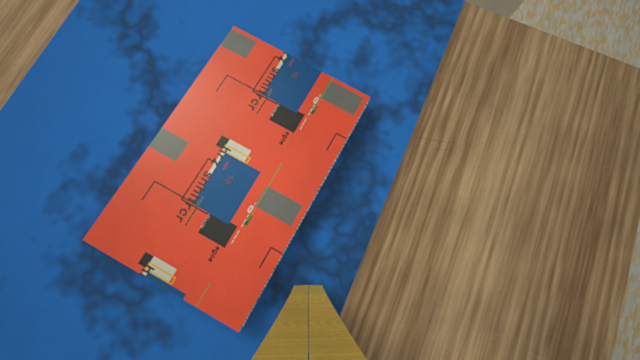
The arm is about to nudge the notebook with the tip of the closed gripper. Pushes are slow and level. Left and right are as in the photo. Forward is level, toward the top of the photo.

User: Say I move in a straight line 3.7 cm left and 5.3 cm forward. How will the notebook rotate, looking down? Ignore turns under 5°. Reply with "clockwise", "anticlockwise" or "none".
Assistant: clockwise
